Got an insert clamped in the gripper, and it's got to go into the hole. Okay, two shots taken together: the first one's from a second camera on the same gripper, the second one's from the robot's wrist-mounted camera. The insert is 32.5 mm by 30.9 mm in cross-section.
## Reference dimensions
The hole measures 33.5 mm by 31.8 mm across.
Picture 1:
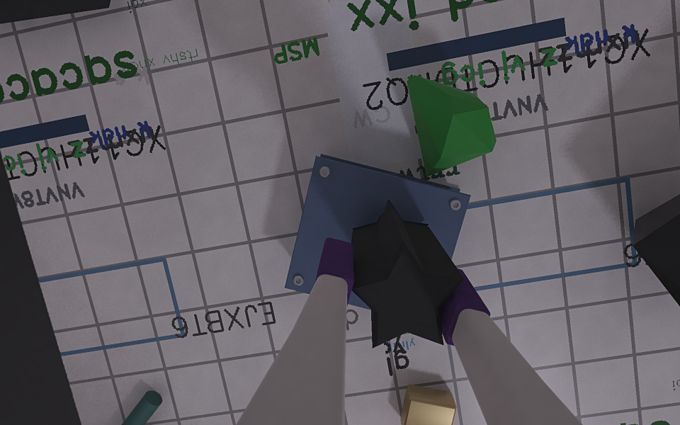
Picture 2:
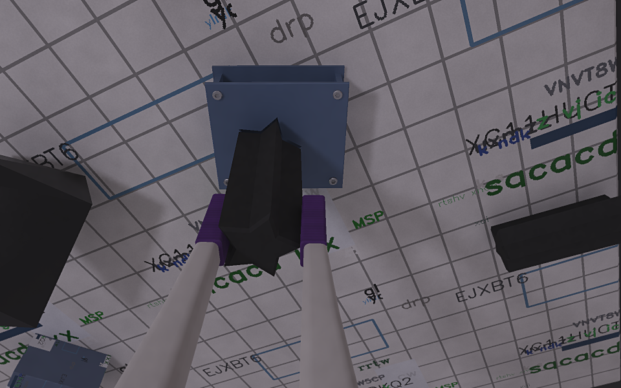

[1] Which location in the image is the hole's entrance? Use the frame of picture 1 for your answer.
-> (390, 238)

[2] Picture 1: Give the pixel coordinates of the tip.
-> (390, 240)

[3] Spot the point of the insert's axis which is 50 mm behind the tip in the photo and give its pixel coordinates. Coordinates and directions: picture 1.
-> (399, 274)

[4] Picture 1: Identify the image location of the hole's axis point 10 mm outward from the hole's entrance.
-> (392, 243)

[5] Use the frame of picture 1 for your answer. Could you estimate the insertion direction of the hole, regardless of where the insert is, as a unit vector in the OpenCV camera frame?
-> [0.05, -0.17, 0.98]

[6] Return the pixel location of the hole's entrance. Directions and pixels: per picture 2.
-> (267, 146)

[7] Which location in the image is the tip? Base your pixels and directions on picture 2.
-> (267, 148)

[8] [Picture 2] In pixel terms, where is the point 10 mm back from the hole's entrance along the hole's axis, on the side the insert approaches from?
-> (267, 156)

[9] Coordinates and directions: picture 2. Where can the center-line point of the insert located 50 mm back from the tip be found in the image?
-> (262, 206)

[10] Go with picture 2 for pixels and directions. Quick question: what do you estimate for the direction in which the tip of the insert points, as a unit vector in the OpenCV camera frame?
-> [-0.03, -0.58, 0.81]

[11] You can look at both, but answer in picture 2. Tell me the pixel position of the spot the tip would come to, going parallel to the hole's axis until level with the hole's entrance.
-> (267, 146)

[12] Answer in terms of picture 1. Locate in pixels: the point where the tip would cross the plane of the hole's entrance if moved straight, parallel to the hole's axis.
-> (390, 239)

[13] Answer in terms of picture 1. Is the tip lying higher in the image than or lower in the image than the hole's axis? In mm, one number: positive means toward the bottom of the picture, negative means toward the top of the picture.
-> 0.2

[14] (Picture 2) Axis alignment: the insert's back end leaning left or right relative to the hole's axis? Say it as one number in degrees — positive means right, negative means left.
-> 0
